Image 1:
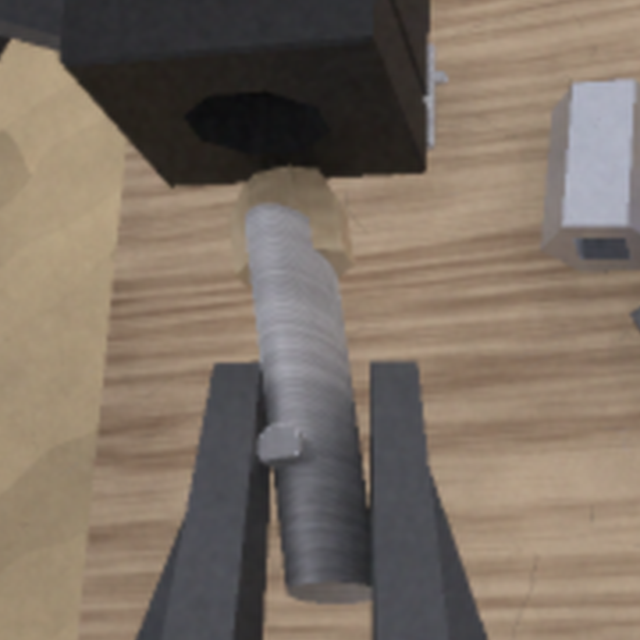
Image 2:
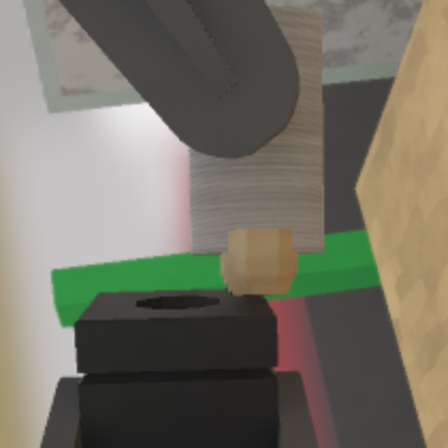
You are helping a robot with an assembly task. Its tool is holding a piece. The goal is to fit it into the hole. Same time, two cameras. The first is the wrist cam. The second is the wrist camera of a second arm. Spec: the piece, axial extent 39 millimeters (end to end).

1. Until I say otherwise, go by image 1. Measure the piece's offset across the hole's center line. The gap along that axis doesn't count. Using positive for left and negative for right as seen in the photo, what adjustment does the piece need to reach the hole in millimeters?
+2.8 mm
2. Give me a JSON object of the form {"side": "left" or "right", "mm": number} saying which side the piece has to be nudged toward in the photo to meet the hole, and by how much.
{"side": "left", "mm": 2.8}
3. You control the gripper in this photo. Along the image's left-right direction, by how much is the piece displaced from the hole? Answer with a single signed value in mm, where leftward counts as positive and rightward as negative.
-2.8 mm
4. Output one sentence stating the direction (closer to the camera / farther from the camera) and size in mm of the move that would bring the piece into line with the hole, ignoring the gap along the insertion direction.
Move it 11.3 mm closer to the camera.
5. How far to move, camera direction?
11.3 mm toward the camera.
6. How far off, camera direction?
11.3 mm too far from the camera.
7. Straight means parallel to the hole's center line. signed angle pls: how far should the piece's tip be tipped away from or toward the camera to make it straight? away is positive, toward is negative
-2°
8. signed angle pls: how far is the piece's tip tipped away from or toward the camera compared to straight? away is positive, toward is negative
+2°
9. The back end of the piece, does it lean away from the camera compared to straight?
No
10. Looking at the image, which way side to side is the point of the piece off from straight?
Left
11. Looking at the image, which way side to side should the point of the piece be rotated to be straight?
Right
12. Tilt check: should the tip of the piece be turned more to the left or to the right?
right
